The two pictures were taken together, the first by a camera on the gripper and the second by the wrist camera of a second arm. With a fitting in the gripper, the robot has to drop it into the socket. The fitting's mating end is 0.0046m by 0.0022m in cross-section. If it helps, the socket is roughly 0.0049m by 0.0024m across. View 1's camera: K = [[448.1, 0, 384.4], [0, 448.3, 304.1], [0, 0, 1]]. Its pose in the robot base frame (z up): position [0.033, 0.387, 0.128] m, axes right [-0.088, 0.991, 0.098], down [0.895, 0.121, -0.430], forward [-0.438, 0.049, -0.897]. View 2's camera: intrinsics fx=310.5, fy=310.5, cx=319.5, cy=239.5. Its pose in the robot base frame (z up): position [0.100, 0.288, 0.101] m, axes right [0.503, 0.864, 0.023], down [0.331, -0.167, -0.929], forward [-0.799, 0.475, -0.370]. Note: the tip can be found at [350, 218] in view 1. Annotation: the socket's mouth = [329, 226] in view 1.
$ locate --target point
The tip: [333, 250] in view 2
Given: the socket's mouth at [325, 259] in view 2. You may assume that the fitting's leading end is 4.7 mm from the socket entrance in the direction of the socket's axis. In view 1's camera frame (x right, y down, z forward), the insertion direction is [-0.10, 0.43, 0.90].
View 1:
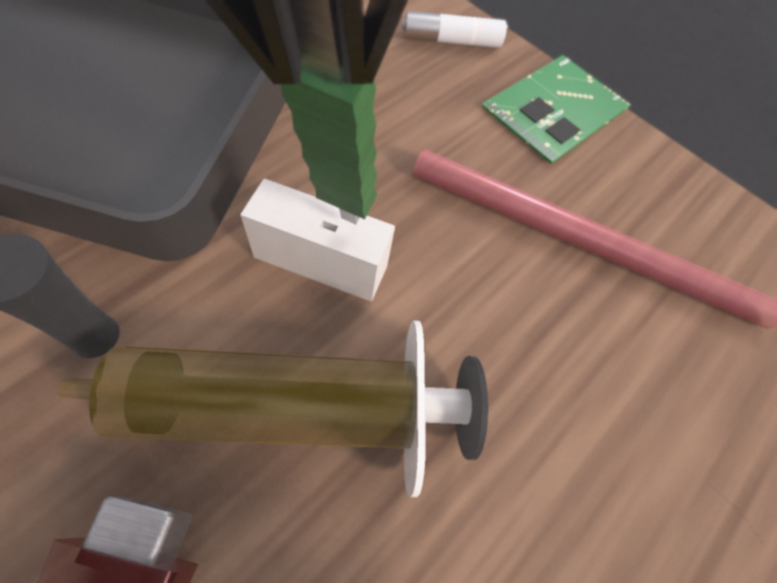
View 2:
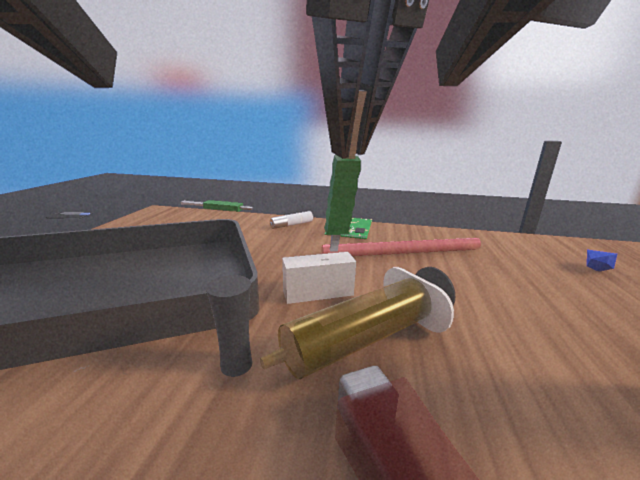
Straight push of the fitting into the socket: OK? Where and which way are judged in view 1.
Not yet. Swing the fitting's tail end 5.3 degrees to the right and 14.0 degrees further from the camera, pivoting on its tip. Turn it 3.9 degrees anticlockwise, as seen from its tail end. Shift the fitting 6 mm to the left and 1 mm further from the camera. Then guide it straight in.
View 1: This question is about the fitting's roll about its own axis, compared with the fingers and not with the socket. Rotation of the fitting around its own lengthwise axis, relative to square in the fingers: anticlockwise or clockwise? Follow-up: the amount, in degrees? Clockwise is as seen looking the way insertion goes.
25.7 degrees clockwise
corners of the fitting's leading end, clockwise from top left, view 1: [344, 211], [359, 218], [356, 225], [341, 218]
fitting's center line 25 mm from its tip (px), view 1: [342, 174]
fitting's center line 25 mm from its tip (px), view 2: [339, 214]
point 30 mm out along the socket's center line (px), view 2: [326, 210]
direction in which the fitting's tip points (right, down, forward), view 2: [-0.09, 0.80, 0.59]
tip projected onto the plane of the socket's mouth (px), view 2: [333, 257]
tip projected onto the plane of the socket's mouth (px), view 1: [349, 228]
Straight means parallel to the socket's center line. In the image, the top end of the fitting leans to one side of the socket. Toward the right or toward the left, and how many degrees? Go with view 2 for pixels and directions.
Toward the right, 4.8°
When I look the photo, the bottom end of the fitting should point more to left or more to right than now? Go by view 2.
right
